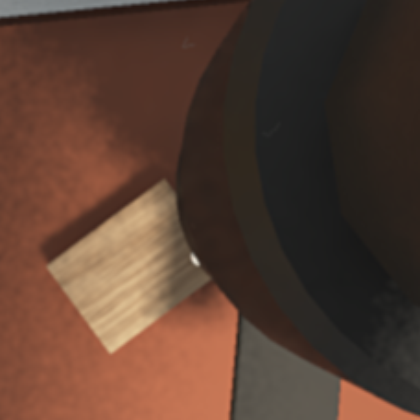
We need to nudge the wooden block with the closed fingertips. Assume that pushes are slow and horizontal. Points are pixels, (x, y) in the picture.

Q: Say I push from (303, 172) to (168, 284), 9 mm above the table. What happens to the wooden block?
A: It slides, and turns clockwise by about 30° (seen from above).
